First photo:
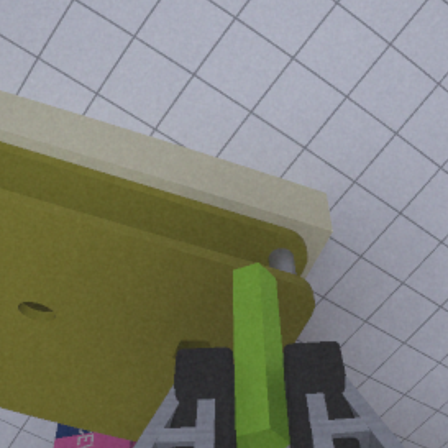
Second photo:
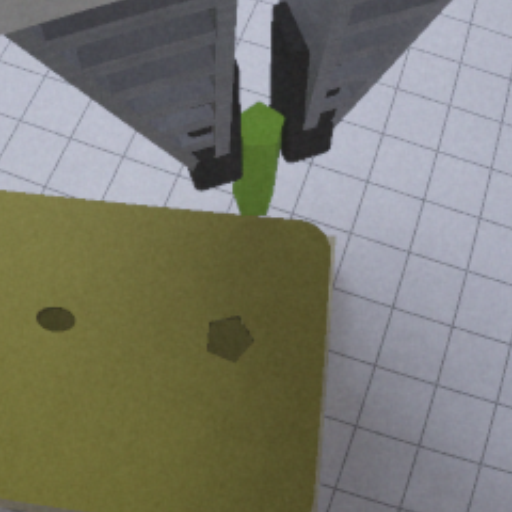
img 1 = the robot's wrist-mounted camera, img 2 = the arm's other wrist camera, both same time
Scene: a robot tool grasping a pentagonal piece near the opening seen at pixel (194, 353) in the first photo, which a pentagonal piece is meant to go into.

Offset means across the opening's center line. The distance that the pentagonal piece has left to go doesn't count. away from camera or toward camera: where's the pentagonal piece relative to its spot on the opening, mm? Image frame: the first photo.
toward camera, 22.8 mm

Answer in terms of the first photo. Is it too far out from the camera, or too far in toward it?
Too far in toward the camera, 22.8 mm.

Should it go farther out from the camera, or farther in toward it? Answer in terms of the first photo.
Farther out from the camera, 22.8 mm.

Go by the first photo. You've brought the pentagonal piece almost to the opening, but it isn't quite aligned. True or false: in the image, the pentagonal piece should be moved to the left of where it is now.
True

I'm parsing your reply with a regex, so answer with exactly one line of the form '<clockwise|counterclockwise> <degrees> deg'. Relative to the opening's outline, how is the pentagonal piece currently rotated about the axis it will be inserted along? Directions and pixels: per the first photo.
counterclockwise 24 deg

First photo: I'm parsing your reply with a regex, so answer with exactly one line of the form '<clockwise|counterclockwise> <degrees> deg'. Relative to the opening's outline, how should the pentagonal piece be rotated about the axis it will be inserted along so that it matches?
clockwise 24 deg

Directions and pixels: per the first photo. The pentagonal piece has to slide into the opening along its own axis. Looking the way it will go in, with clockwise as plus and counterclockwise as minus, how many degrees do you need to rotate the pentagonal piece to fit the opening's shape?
+24°
